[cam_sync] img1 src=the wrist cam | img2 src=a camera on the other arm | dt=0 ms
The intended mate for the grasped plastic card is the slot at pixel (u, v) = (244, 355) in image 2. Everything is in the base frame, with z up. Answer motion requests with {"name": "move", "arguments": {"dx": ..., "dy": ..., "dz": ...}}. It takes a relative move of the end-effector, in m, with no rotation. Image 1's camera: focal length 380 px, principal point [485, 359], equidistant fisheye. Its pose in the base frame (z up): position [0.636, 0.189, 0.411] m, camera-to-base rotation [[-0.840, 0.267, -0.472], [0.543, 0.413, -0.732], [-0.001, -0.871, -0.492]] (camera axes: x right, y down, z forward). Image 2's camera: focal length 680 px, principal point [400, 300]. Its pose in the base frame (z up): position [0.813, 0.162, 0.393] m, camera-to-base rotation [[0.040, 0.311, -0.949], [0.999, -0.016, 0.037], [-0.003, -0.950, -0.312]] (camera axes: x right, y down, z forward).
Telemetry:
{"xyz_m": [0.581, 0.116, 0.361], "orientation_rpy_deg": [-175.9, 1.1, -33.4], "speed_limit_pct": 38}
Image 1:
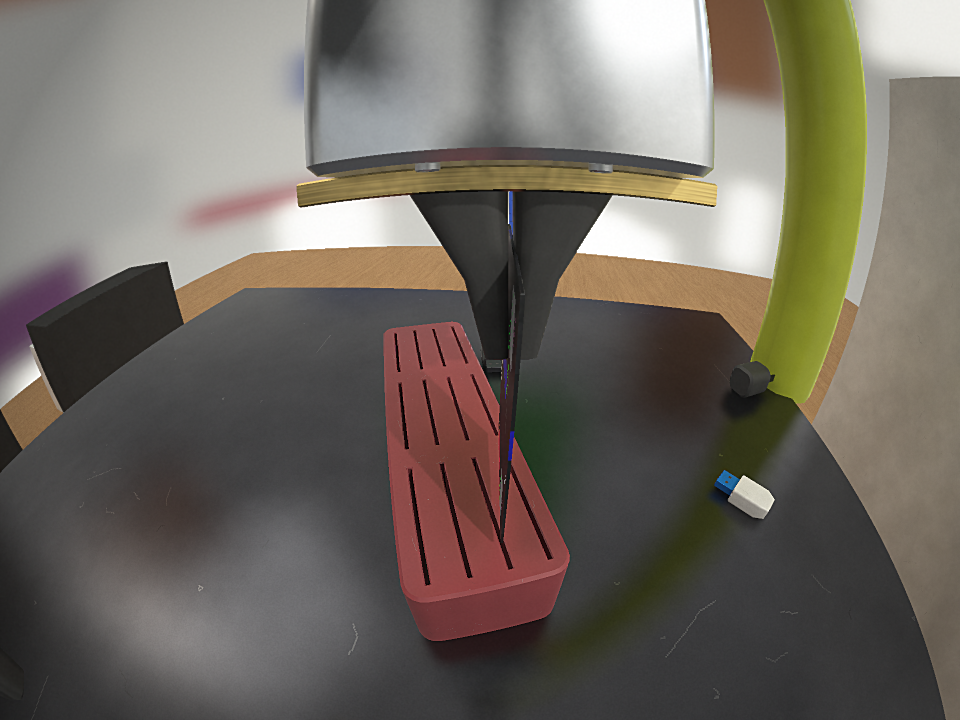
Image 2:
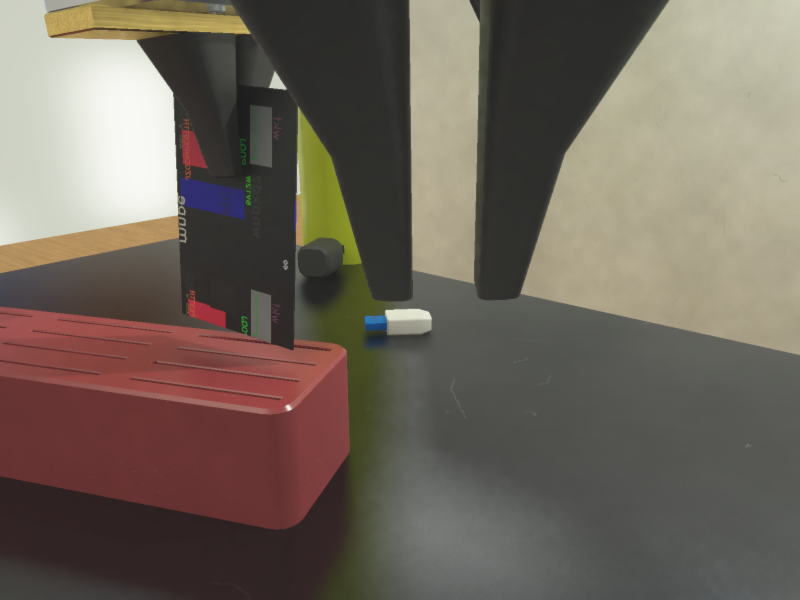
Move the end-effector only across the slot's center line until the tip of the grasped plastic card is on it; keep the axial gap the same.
{"name": "move", "arguments": {"dx": 0.007, "dy": 0.004, "dz": 0.000}}
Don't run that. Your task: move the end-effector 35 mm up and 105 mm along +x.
{"name": "move", "arguments": {"dx": 0.105, "dy": 0.000, "dz": 0.035}}
